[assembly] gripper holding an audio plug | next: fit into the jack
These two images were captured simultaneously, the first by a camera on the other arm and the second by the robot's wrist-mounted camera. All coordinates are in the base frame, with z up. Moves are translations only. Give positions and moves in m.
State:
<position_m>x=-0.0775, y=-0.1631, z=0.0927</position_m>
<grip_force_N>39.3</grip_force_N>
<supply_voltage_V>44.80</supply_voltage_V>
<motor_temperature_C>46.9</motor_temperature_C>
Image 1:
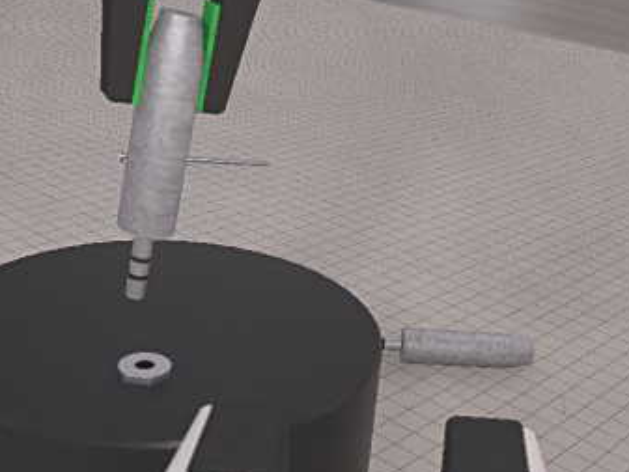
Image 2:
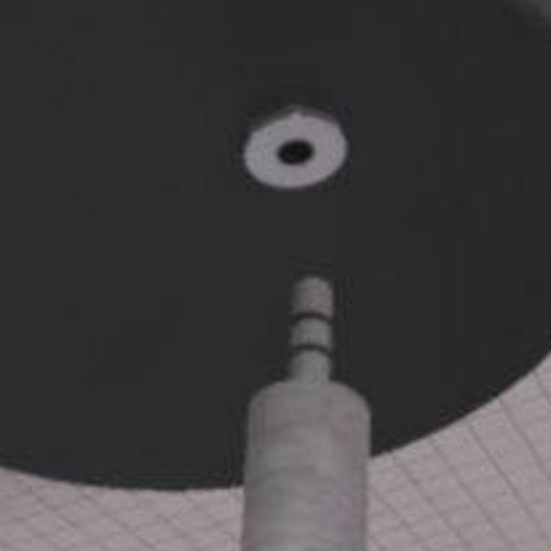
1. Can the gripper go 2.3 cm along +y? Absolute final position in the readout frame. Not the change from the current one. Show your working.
Now at x=-0.0775, y=-0.1631, z=0.0927
Move by x=0.0000, y=0.0230, z=0.0000
x: -0.0775 + 0.0000 = -0.0775
y: -0.1631 + 0.0230 = -0.1401
z: 0.0927 + 0.0000 = 0.0927
Final answer: x=-0.0775, y=-0.1401, z=0.0927
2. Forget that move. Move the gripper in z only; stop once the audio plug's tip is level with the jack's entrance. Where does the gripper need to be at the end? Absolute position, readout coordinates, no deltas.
x=-0.0775, y=-0.1631, z=0.0818
